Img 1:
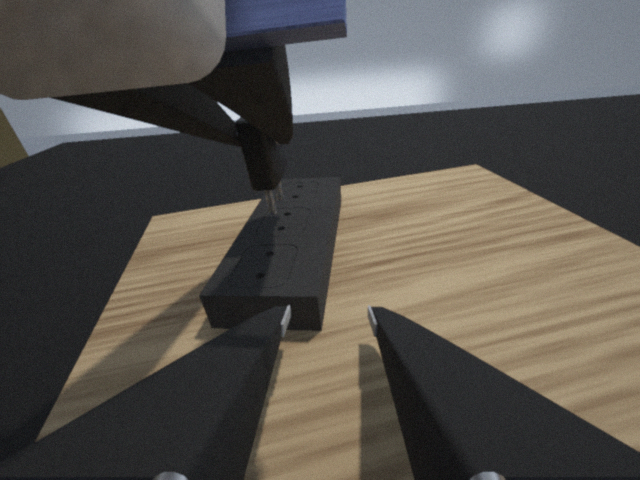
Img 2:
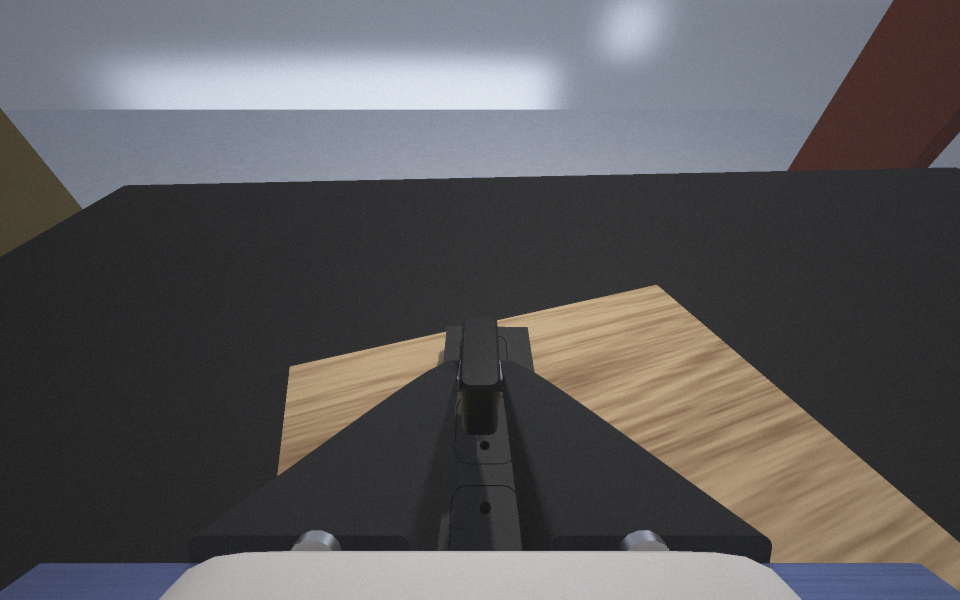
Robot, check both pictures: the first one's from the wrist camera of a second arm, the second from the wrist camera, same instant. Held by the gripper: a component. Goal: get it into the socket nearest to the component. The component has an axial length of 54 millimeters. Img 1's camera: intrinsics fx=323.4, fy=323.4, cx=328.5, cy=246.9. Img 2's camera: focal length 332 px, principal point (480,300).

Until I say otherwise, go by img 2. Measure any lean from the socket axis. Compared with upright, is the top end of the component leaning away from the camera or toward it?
toward

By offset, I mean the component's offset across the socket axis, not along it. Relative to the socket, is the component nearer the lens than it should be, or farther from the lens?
Nearer

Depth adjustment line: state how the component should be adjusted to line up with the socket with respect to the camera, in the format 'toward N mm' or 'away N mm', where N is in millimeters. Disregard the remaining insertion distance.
away 1.3 mm

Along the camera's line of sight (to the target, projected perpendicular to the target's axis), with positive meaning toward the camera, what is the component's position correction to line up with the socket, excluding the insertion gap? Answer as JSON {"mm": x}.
{"mm": -1.3}

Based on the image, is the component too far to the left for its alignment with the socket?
Yes

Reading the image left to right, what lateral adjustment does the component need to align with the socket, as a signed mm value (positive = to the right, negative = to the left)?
+2.5 mm

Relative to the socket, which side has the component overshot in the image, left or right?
Left
